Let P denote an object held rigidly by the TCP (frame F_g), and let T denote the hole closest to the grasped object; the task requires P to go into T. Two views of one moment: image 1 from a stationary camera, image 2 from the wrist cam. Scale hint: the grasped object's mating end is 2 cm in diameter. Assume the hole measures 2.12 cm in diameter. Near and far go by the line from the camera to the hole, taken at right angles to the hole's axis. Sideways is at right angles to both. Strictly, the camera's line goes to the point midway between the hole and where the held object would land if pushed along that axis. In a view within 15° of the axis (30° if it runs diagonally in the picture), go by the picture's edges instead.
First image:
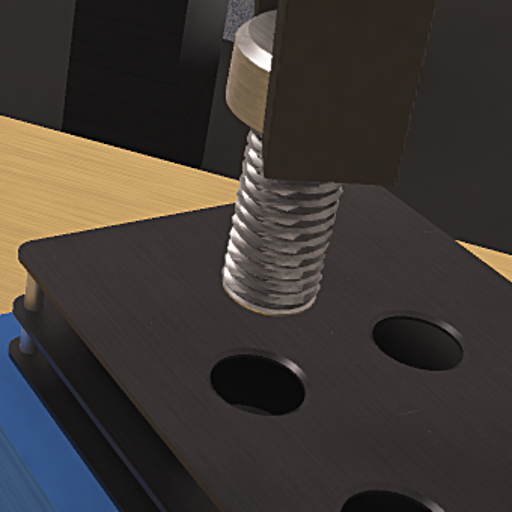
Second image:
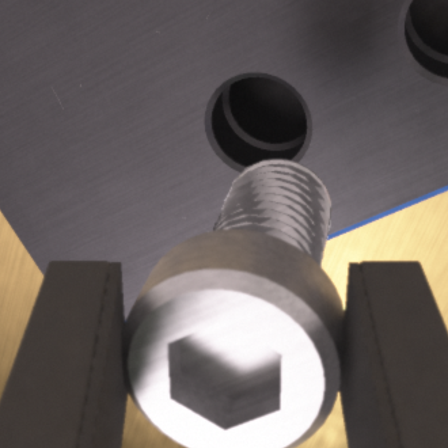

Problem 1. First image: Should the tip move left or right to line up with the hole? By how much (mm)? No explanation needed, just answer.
right, 2 mm
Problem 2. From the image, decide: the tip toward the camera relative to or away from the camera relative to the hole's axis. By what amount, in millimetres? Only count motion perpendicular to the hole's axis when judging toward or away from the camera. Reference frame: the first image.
toward, 11 mm
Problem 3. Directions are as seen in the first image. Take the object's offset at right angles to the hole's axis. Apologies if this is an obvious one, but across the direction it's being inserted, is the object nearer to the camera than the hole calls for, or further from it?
nearer
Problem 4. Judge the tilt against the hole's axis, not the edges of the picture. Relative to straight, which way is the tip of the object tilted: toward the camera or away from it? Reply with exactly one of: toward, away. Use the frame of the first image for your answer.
away
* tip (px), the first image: (268, 288)
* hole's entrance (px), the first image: (258, 380)
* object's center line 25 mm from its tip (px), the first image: (290, 186)
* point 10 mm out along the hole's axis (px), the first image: (265, 344)
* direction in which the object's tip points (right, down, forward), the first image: [-0.08, 0.89, 0.46]
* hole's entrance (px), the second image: (257, 125)
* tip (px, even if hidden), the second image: (280, 205)
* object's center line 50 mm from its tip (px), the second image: (233, 348)
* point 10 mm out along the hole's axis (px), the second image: (248, 141)
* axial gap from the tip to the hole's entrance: 31 mm
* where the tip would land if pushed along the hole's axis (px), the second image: (307, 146)
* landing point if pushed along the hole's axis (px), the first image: (244, 410)
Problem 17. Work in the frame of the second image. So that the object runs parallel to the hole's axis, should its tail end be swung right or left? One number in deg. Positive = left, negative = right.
3
